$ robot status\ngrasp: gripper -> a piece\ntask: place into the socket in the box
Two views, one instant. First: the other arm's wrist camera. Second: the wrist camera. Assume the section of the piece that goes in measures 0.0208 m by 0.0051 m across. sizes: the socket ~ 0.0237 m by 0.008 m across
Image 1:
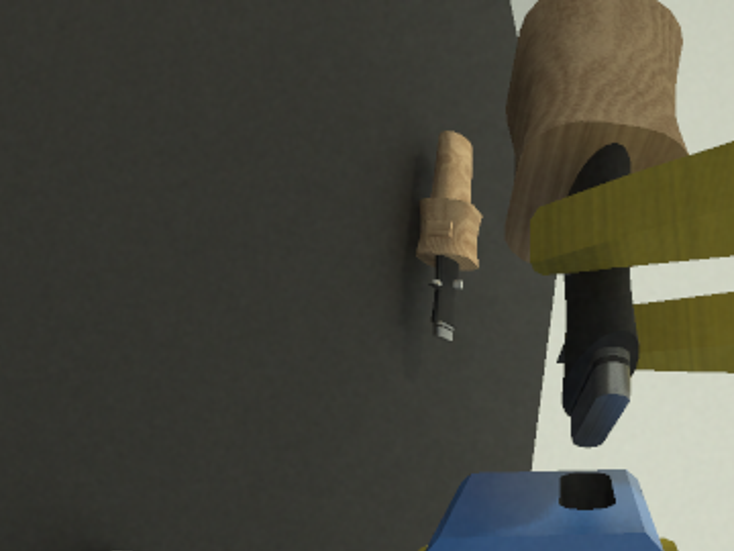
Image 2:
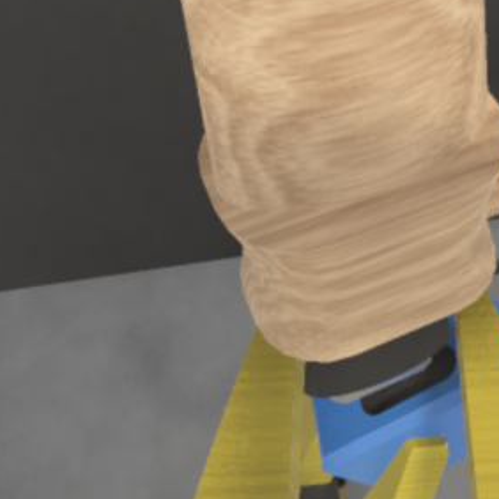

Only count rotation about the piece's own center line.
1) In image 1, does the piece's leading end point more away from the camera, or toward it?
toward
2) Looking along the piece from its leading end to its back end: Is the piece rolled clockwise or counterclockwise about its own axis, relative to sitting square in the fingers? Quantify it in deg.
clockwise, 23 degrees
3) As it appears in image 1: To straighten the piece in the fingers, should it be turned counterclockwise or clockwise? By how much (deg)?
counterclockwise, 23 degrees
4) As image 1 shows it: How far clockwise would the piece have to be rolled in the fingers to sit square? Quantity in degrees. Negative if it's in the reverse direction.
-23
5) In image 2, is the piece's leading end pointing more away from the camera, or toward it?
away
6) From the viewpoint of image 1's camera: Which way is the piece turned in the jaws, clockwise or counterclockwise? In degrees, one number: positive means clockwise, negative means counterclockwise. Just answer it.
+23
